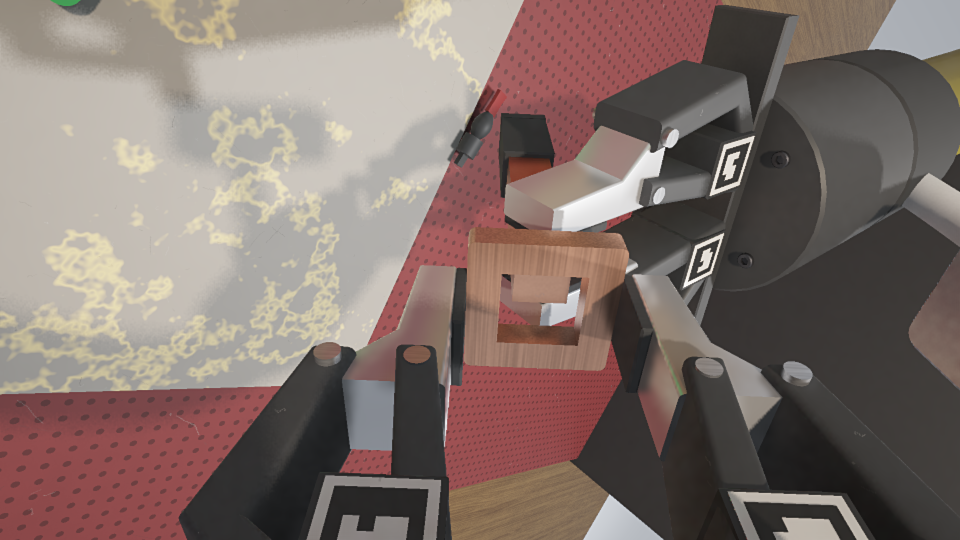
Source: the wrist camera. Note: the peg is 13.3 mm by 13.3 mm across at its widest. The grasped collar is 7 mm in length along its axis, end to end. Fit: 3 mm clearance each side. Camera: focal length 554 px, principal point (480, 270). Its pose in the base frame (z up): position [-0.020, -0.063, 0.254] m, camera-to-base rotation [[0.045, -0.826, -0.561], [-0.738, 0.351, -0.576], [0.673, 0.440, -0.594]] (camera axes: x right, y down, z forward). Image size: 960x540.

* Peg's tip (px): (542, 279)
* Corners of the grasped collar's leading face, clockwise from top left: (469, 226), (623, 232), (599, 351), (465, 345)
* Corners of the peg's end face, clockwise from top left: (516, 254), (573, 257), (566, 303), (512, 301)
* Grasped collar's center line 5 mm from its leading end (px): (540, 305)
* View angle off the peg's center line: 34°
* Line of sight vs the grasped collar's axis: 35°
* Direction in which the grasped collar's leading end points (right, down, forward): [0.02, -0.53, 0.85]
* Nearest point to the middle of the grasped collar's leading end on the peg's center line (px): (542, 282)
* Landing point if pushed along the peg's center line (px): (538, 290)

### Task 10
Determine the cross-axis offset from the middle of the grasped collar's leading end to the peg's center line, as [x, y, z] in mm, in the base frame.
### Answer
[3.2, -0.5, 0.3]

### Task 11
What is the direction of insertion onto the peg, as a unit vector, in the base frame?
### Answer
[-0.04, -0.69, -0.73]

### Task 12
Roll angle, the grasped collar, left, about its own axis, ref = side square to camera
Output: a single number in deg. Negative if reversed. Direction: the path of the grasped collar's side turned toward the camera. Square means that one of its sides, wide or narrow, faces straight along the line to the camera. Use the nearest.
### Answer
-12

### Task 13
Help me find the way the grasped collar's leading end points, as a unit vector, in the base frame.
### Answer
[-0.04, -0.69, -0.73]

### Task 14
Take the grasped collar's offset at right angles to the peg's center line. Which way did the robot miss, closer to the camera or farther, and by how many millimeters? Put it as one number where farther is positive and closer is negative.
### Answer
+3.0 mm
